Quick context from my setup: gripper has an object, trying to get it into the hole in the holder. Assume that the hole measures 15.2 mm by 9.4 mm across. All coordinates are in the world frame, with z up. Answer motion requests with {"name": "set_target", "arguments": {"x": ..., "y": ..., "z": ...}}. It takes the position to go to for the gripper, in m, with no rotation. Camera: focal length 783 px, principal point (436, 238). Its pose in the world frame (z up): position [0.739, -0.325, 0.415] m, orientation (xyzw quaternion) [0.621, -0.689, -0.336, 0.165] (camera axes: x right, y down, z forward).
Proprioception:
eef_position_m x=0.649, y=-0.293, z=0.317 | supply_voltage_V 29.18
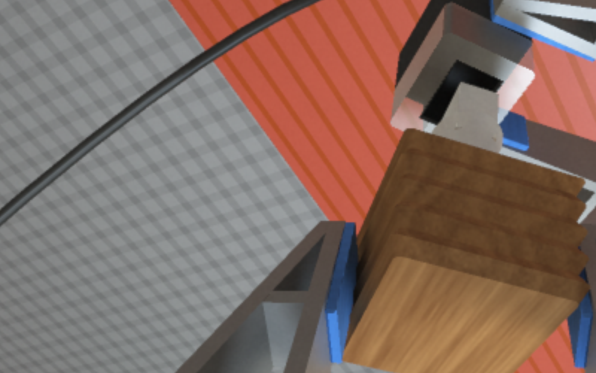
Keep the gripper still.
{"name": "set_target", "arguments": {"x": 0.649, "y": -0.293, "z": 0.317}}
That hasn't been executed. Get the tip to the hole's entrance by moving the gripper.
{"name": "set_target", "arguments": {"x": 0.650, "y": -0.292, "z": 0.315}}
